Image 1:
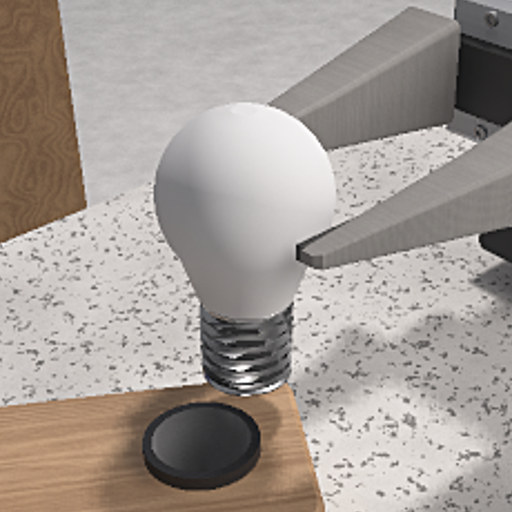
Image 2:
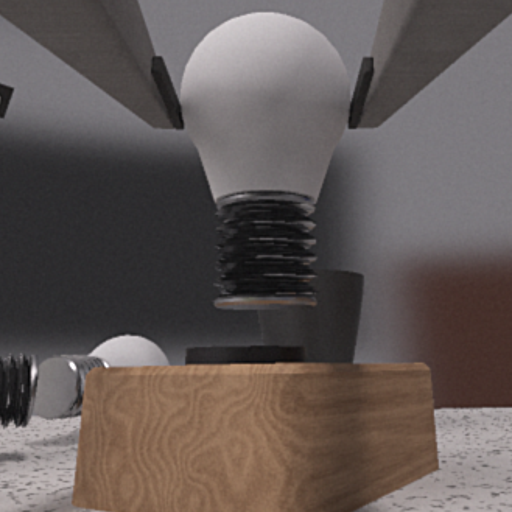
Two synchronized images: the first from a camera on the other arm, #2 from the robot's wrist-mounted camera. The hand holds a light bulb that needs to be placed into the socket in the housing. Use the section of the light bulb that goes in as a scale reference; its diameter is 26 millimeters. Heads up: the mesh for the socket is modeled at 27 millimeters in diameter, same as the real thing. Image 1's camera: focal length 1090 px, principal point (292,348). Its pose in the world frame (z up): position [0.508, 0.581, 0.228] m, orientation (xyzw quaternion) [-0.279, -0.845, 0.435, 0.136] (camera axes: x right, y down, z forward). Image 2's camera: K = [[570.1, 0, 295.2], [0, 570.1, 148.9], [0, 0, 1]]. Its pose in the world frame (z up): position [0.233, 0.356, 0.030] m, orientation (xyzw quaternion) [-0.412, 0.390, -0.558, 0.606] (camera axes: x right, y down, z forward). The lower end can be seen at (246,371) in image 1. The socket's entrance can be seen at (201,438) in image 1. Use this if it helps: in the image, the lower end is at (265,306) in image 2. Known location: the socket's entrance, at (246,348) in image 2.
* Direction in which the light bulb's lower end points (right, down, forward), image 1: [-0.02, 0.83, 0.56]
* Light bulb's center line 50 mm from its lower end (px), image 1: (245,213)
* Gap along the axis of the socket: 8.7 mm
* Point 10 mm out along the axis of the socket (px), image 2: (247,310)
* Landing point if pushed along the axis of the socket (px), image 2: (265,344)
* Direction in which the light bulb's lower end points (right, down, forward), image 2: [0.01, 0.95, -0.32]
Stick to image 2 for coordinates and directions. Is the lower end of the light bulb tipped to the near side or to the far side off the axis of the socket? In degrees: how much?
Far side, 2°
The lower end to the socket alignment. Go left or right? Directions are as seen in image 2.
Left
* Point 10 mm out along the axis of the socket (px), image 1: (199,410)
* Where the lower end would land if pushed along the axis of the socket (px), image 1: (248,396)
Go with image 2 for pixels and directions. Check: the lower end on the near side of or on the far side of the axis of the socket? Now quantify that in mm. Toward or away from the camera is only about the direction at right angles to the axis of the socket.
Near side, 21.6 mm
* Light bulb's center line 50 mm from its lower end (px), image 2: (266,115)
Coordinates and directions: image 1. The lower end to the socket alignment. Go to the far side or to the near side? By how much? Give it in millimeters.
Near side, 17.3 mm
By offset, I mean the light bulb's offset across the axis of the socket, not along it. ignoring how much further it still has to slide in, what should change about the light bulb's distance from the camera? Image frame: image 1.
make it closer
